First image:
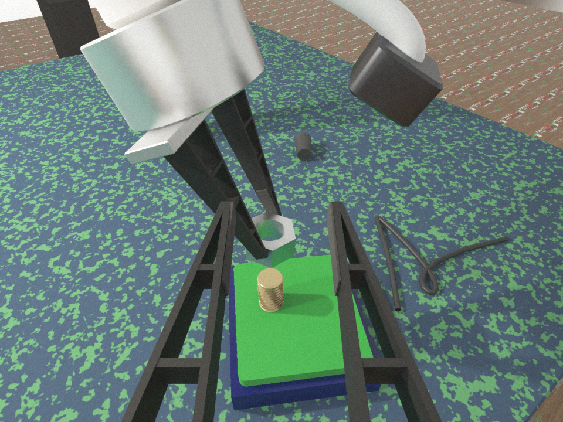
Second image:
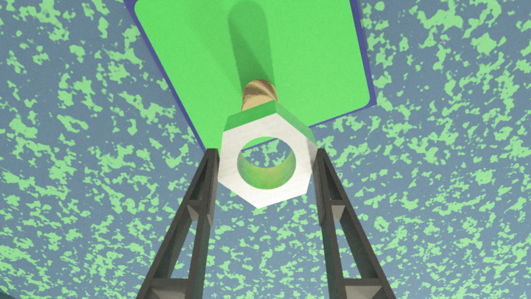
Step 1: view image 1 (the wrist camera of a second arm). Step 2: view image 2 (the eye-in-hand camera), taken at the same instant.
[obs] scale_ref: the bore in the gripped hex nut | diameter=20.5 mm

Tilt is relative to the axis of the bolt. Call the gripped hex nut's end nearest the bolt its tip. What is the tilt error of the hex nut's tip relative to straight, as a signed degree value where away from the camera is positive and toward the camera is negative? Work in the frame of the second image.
+3°
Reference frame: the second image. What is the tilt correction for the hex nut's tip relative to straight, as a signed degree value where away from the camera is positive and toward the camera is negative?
-3°
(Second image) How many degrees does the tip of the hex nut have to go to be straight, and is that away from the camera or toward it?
3°, toward the camera
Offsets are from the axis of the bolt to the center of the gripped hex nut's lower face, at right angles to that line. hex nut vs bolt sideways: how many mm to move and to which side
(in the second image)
1.1 mm, left
